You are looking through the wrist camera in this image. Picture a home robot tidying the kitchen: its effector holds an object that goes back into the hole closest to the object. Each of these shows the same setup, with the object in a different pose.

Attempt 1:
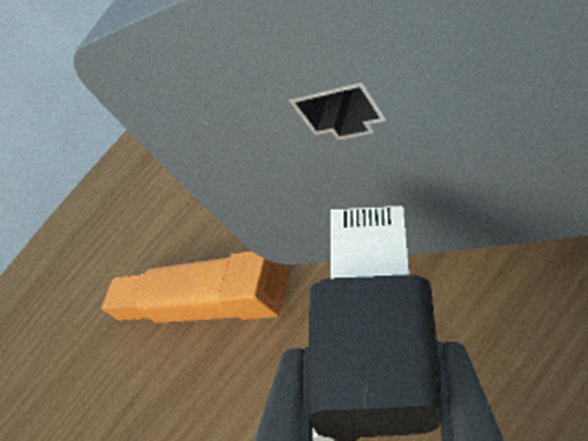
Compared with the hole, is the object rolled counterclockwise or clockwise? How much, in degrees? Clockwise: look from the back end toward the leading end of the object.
24 degrees clockwise
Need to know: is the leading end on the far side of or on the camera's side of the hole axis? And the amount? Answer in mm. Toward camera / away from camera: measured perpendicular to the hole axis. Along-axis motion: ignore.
11.7 mm to the far side
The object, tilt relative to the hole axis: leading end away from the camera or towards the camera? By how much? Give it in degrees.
7 degrees away
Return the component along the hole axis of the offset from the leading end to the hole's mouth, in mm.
11.2

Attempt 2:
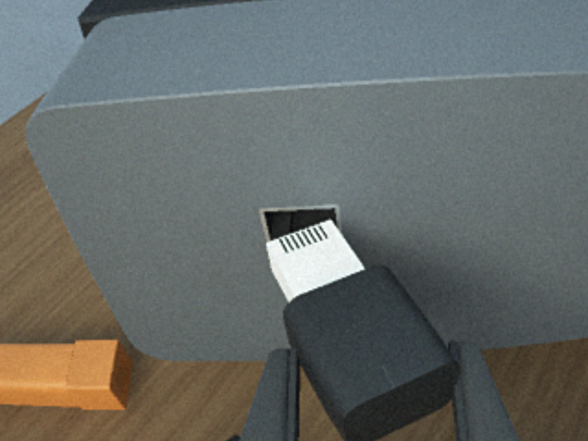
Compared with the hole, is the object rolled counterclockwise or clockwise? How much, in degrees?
2 degrees clockwise
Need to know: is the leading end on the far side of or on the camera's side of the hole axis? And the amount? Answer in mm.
0.1 mm to the far side
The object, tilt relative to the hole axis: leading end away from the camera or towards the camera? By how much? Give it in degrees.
6 degrees away
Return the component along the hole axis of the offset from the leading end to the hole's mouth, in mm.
4.5

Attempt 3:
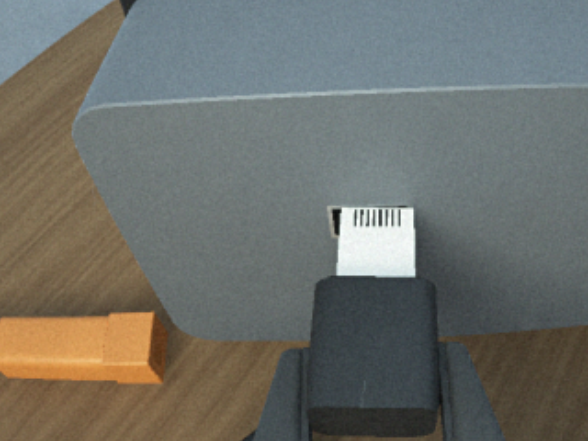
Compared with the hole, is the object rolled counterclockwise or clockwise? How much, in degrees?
1 degree clockwise
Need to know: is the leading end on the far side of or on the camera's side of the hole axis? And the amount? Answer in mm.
0.8 mm to the camera's side
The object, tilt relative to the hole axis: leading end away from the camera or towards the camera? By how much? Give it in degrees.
0 degrees
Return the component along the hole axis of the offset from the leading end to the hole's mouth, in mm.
0.4

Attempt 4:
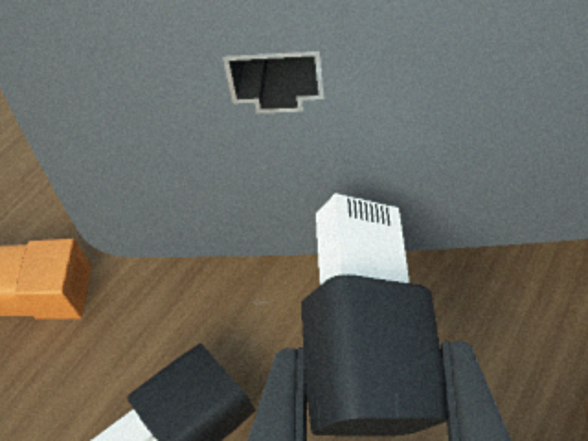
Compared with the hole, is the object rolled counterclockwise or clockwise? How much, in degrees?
32 degrees clockwise
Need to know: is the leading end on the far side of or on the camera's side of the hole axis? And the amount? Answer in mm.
21.0 mm to the far side
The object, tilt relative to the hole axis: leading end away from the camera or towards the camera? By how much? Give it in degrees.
8 degrees towards
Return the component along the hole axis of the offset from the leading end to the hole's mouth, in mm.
6.7

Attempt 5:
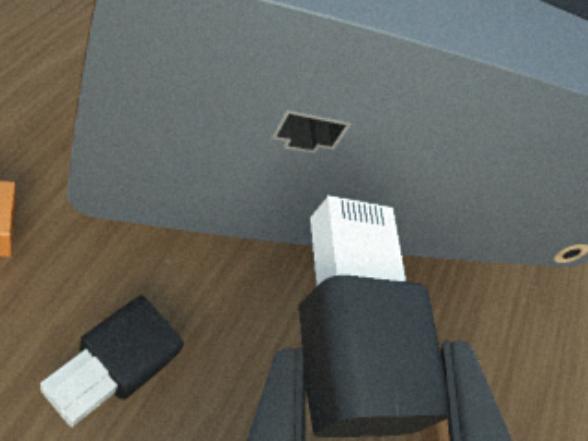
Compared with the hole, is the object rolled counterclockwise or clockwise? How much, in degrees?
2 degrees clockwise
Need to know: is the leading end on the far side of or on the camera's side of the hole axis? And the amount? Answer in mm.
9.6 mm to the camera's side
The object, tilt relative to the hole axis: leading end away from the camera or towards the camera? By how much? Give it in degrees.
1 degree away
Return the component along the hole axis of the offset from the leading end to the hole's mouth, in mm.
25.7

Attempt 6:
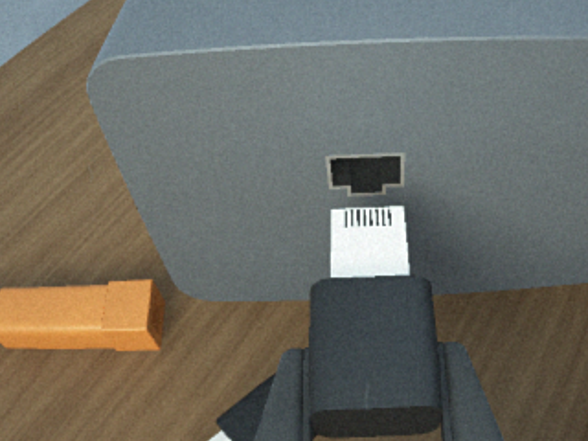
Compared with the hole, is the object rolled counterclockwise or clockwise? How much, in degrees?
0 degrees
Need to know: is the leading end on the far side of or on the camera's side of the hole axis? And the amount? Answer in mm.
0.0 mm
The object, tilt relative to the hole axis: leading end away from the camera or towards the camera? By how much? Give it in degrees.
0 degrees
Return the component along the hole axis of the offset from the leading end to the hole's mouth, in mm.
10.8

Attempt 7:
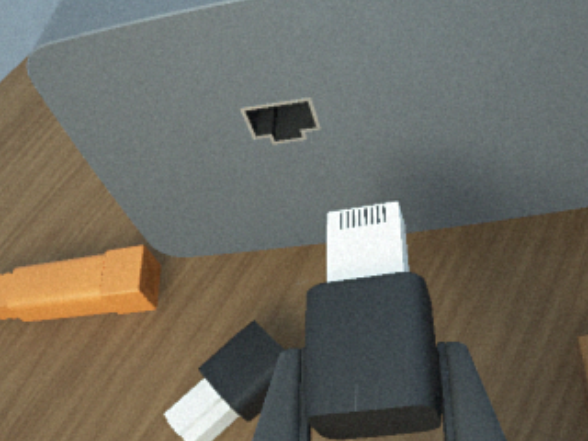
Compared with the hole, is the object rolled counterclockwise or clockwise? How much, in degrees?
3 degrees counterclockwise
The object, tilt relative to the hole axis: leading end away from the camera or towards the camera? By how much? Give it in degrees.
2 degrees away
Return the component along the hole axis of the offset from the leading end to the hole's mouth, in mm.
23.3

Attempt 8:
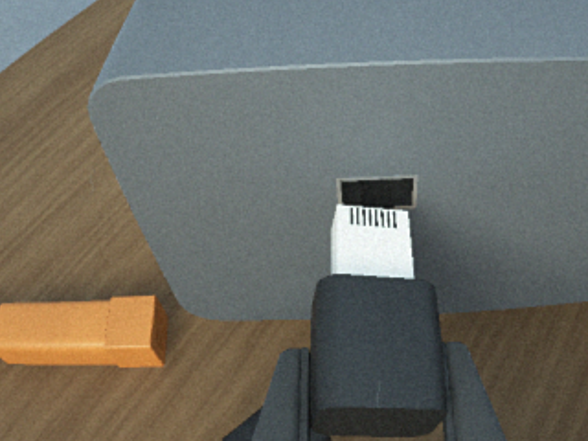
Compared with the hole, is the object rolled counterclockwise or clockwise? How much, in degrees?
12 degrees clockwise
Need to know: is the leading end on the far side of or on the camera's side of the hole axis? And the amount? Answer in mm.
0.3 mm to the camera's side
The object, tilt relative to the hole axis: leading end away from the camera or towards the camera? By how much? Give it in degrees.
0 degrees
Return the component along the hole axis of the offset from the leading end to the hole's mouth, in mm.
5.8
